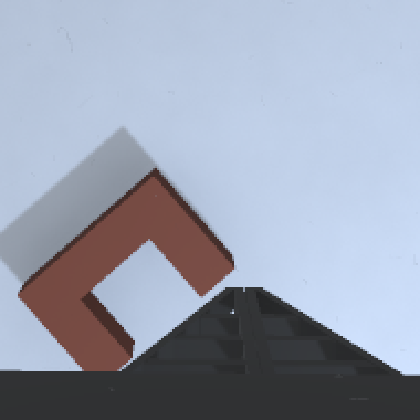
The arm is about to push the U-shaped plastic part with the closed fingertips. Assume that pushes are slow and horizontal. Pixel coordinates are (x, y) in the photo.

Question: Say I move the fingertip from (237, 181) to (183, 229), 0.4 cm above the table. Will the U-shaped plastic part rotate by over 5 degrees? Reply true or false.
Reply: false
